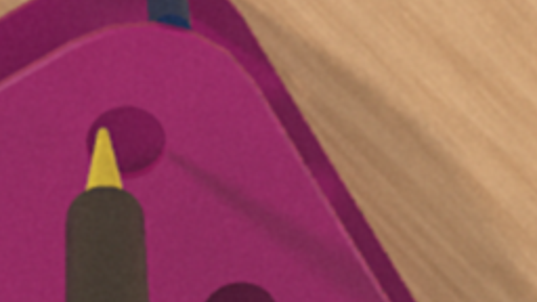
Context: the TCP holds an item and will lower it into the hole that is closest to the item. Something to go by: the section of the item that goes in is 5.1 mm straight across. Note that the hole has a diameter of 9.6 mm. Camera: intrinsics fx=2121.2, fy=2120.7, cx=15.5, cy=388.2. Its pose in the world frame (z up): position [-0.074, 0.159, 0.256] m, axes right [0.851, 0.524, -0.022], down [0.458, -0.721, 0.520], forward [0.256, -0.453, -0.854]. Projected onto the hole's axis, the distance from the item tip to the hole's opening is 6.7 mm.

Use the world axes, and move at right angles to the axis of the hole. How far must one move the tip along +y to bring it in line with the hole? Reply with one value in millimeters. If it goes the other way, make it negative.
-2.2
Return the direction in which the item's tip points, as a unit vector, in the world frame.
[0.00, 0.00, -1.00]
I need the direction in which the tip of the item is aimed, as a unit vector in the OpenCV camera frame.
[0.03, -0.52, 0.86]
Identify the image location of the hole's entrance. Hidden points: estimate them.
x=126, y=143
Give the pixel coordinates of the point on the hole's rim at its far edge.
x=127, y=179
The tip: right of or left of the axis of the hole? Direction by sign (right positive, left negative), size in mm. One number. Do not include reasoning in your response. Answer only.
-2.7
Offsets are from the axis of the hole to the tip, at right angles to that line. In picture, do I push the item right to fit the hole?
Yes
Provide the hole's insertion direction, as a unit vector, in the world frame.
[0.00, 0.00, -1.00]
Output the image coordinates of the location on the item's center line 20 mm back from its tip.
x=104, y=209
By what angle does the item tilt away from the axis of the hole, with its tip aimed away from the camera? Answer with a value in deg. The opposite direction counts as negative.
0
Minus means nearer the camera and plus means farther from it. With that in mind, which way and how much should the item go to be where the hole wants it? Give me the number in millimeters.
+4.6 mm
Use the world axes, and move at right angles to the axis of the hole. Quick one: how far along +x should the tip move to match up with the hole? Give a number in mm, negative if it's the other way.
4.8
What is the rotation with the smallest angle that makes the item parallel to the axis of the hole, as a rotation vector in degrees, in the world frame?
[0, 0, 0]
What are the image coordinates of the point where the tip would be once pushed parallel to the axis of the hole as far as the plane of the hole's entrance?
x=102, y=109
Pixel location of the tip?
x=102, y=132
